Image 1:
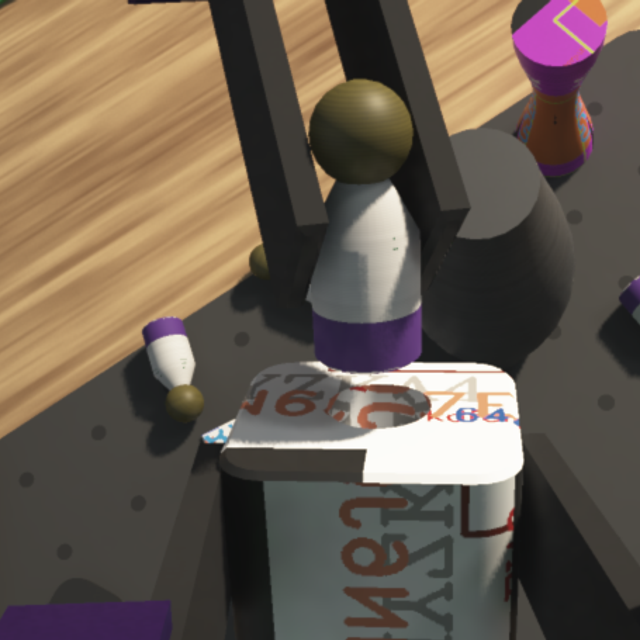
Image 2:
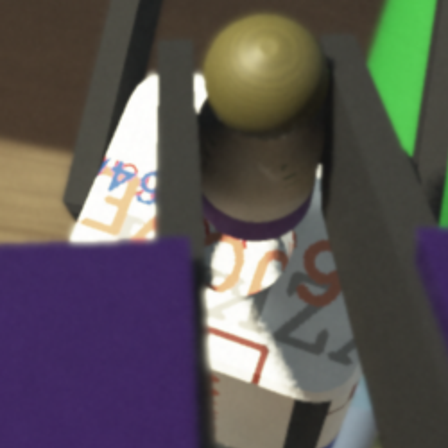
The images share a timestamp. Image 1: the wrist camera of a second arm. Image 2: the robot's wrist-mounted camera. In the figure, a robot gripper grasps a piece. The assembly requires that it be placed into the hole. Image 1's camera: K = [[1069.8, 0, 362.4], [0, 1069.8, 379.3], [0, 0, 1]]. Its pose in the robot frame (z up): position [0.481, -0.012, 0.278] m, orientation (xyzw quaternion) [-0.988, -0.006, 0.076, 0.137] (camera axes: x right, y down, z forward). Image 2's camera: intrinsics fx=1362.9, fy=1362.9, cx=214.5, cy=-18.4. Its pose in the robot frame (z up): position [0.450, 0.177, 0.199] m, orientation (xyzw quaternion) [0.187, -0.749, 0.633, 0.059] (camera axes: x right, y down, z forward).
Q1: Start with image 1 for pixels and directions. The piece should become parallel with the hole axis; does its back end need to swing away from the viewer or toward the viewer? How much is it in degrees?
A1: 0°
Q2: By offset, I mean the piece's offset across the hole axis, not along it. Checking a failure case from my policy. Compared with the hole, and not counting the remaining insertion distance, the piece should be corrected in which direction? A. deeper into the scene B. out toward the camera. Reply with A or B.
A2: A
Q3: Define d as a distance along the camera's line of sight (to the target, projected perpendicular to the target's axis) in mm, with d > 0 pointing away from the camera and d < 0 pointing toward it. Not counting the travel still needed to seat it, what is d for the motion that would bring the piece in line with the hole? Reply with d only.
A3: 3.3
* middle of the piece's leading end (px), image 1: (368, 354)
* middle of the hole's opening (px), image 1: (379, 405)
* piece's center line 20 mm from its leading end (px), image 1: (362, 200)
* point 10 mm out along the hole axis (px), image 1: (377, 335)
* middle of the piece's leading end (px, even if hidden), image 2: (253, 187)
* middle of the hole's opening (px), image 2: (234, 237)
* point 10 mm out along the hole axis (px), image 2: (236, 206)
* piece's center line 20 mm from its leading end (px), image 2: (261, 112)
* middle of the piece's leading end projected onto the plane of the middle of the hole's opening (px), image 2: (251, 215)
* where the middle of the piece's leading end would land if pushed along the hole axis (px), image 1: (369, 416)
